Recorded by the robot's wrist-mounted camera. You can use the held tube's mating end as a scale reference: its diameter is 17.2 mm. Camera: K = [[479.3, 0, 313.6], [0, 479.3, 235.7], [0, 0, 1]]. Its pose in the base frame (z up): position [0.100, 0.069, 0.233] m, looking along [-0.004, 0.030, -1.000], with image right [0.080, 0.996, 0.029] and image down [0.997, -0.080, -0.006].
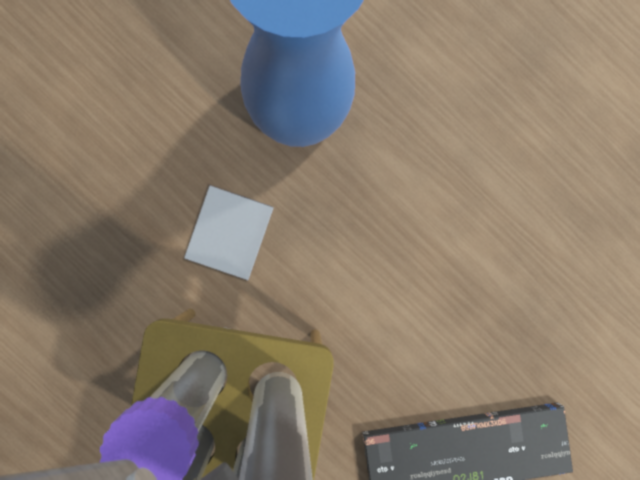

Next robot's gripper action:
Swing the held tube's back end 2° left, pivoting on its tip. Move the held tube 2.4 mm left. Then guide it straight in.

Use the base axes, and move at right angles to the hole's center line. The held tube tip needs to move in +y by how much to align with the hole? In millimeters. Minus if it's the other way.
-2.3

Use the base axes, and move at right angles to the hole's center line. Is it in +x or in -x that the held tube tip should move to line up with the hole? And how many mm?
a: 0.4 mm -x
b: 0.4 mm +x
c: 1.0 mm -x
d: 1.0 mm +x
c

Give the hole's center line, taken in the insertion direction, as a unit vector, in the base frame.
[0.00, 0.00, -1.00]

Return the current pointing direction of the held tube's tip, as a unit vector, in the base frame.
[-0.01, -0.04, -1.00]
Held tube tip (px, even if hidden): [278, 394]
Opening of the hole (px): [272, 387]
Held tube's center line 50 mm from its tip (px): [276, 459]
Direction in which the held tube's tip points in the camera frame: [-0.07, 0.00, 1.00]
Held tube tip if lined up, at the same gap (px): [271, 392]
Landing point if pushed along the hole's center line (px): [278, 389]
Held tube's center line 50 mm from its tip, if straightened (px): [269, 457]
